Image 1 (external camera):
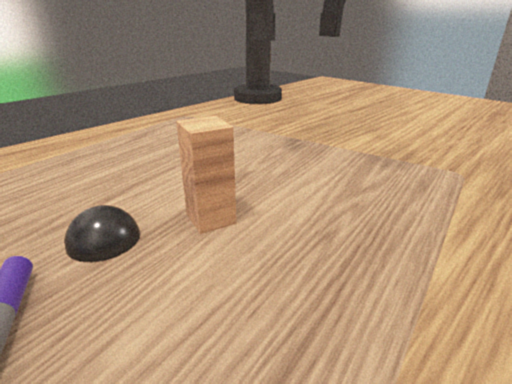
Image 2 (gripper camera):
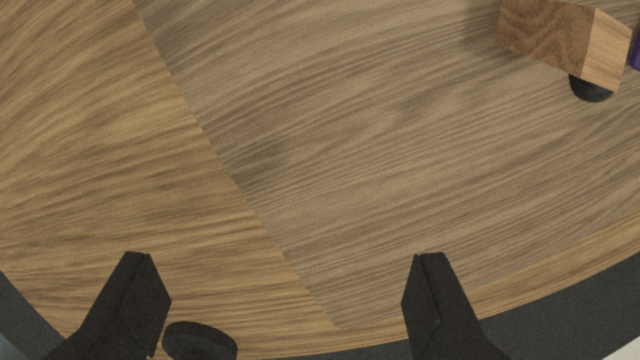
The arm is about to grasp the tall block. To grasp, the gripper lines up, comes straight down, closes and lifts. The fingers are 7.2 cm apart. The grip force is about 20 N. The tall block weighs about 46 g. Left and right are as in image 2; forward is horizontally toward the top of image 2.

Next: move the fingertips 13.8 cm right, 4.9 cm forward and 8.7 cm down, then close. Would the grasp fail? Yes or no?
No
